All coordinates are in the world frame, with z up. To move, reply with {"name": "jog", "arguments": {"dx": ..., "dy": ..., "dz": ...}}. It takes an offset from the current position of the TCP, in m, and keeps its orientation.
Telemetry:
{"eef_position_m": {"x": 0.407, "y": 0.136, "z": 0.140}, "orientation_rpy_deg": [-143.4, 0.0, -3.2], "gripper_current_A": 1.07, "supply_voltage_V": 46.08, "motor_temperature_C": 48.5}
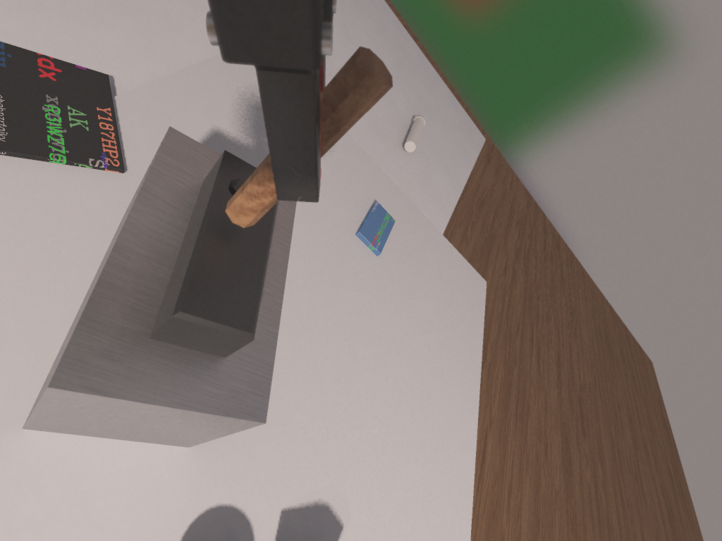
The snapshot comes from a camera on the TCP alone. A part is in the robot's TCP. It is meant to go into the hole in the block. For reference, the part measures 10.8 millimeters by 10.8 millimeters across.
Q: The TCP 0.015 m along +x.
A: {"name": "jog", "arguments": {"dx": 0.015, "dy": 0.000, "dz": 0.000}}
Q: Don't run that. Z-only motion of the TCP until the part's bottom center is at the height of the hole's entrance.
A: {"name": "jog", "arguments": {"dx": 0.000, "dy": 0.000, "dz": -0.007}}
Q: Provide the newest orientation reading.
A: [-143.4, 0.0, -3.2]
